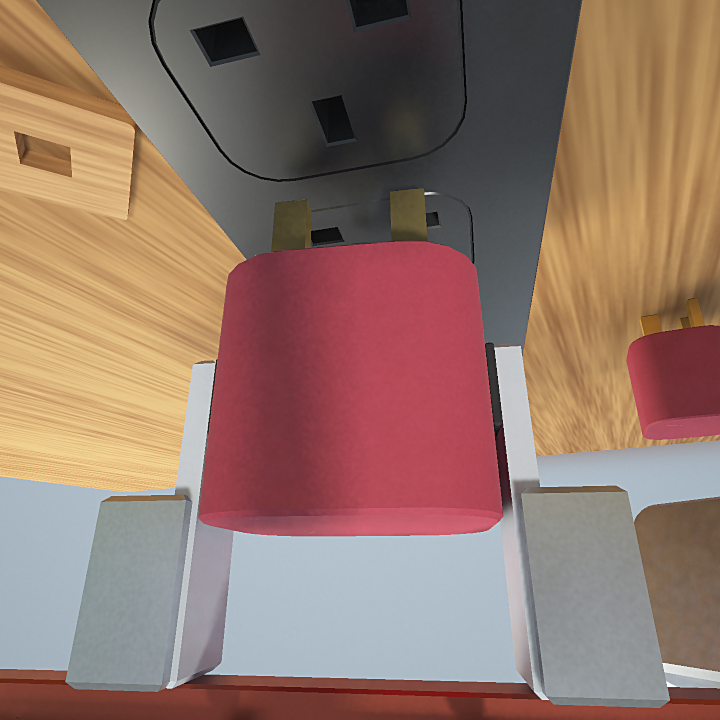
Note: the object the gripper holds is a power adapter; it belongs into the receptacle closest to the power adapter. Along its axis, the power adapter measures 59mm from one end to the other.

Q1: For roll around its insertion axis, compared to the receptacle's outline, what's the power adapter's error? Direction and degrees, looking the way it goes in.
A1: Clockwise 5.6°
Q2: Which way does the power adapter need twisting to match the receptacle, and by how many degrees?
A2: Counterclockwise, 5.6°
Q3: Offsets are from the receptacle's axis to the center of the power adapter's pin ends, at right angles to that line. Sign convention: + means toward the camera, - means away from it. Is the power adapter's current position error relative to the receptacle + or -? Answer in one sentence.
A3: The error is +.
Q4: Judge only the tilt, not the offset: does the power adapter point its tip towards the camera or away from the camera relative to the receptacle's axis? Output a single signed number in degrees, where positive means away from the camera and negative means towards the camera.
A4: +1.4
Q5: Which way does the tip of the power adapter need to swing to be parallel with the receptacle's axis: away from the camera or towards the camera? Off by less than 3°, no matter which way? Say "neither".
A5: neither
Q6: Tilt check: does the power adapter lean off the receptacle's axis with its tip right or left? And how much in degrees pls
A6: right, 0.3°
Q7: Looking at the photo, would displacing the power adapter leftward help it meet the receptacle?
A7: No
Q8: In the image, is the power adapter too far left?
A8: Yes
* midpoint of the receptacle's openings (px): (380,253)
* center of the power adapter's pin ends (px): (356,231)
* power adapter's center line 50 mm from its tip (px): (356,472)
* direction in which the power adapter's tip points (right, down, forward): [0.00, -0.92, 0.39]
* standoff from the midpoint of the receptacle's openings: 0.0043 m
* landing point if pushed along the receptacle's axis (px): (356,214)
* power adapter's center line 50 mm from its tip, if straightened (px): (357,473)
